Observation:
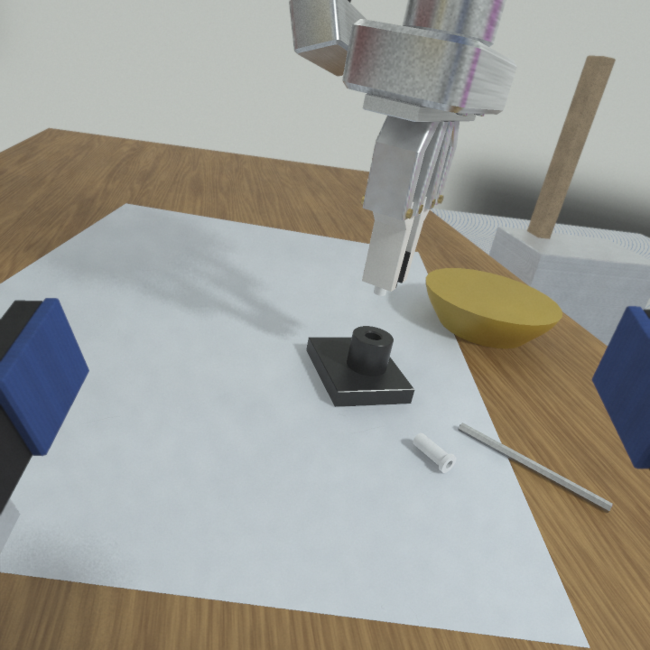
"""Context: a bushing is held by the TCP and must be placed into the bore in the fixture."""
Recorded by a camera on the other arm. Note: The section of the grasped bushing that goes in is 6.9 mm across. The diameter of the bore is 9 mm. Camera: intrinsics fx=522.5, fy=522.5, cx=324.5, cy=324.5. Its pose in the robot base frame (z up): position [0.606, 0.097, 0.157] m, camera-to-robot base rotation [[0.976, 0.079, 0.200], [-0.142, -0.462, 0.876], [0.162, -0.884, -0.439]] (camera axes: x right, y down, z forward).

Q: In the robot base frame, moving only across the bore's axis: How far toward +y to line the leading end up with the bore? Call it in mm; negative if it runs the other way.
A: -10
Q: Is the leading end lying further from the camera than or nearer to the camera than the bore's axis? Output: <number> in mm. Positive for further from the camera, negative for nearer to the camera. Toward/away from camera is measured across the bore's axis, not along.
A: 10
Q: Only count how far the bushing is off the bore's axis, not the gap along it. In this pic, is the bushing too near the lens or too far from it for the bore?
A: Too far
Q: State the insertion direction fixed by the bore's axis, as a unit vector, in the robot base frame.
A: [0.00, 0.00, -1.00]
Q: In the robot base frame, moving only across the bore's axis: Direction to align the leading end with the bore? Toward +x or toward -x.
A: -x
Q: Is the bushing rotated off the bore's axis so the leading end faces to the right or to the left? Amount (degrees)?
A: 1° right
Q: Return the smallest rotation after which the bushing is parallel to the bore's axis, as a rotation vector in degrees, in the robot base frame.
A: [-3, 2, 0]
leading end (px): [379, 293]
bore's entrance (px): [373, 335]
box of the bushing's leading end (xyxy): [373, 290, 385, 295]
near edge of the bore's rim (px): [372, 338]
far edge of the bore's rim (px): [374, 331]
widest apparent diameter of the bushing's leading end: 13 px
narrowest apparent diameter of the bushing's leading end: 5 px
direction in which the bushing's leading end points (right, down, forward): [-0.13, 0.86, 0.49]
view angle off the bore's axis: 64°
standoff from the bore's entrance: 22 mm
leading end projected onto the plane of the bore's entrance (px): [371, 327]
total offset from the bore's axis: 10 mm
